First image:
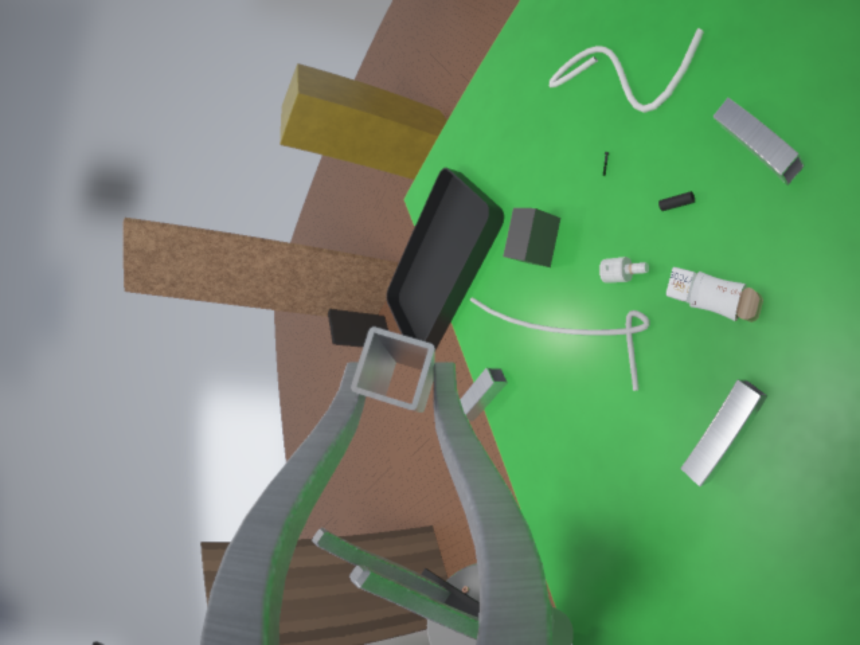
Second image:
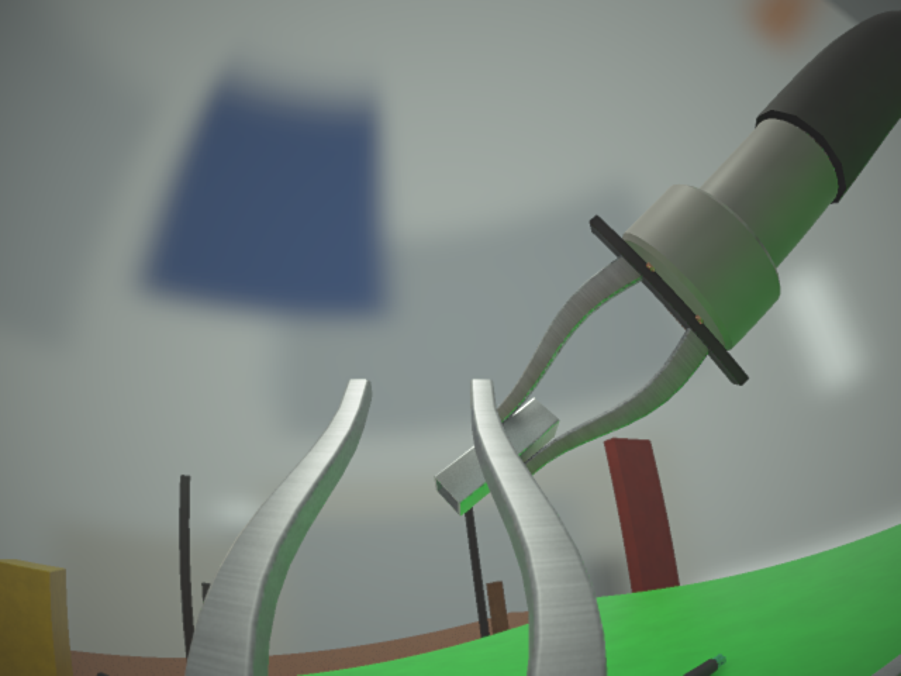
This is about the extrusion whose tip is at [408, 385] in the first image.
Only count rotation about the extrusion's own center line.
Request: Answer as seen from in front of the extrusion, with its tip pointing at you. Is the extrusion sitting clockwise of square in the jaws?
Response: no
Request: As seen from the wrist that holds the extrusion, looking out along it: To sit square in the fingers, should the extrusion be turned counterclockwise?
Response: yes
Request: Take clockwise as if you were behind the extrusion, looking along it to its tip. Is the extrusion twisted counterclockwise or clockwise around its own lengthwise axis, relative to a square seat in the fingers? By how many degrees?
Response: 17° clockwise
